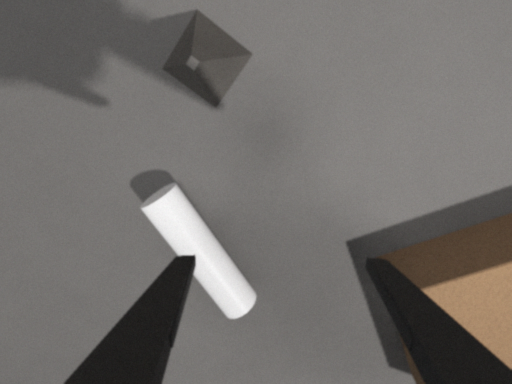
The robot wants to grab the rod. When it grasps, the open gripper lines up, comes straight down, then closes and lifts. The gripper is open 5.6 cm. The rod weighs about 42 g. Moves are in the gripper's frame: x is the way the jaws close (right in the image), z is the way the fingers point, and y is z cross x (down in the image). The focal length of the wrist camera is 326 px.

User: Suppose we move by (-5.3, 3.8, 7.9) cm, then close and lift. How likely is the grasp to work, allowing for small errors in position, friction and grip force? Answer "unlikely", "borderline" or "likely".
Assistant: unlikely
